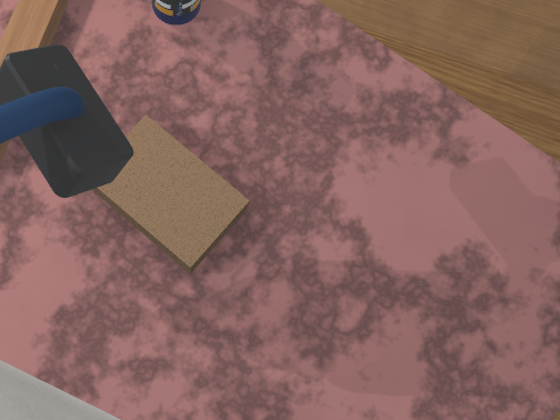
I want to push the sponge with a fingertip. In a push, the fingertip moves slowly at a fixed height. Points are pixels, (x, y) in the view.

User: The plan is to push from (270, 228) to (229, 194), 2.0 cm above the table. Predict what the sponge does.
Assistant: It slides, and turns counterclockwise by about 10° (seen from above).
